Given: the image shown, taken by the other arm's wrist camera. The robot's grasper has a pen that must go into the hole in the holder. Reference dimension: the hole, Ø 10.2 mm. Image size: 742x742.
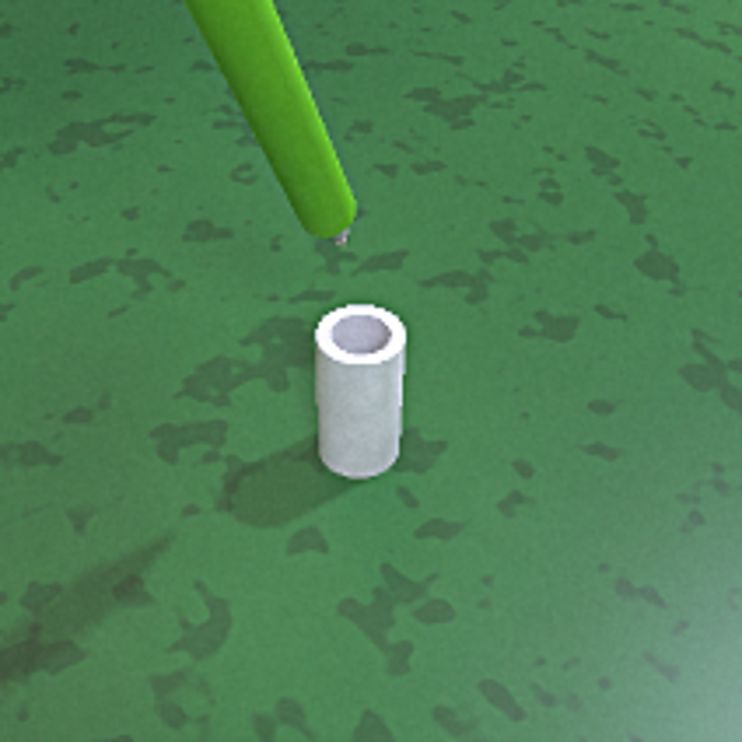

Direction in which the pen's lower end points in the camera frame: [0.25, 0.36, 0.90]
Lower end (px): [342, 244]

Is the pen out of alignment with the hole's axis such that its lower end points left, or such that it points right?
Right
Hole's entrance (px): [360, 334]
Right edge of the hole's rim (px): [391, 334]
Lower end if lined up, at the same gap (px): [362, 240]

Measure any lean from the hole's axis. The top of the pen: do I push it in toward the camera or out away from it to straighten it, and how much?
Out away from the camera, 28 degrees

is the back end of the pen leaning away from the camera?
no
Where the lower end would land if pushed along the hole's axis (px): [342, 337]
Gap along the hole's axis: 19.4 mm

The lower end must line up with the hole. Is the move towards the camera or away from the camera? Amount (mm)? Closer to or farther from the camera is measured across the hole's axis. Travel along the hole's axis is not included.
Away, 0.9 mm
